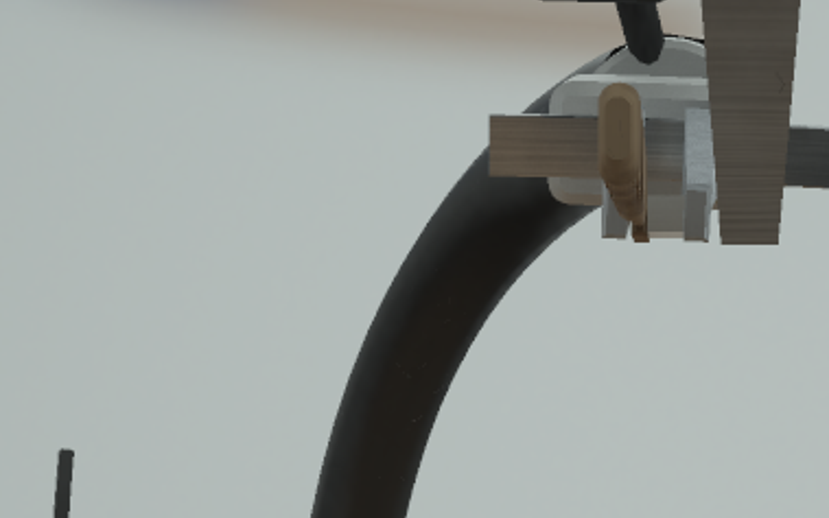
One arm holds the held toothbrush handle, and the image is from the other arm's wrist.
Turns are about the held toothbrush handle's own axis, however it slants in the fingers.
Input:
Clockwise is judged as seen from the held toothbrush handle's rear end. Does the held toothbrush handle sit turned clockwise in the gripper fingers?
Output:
yes
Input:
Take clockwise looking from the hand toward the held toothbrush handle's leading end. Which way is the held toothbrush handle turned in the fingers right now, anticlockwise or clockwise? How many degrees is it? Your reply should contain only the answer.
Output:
clockwise, 3°
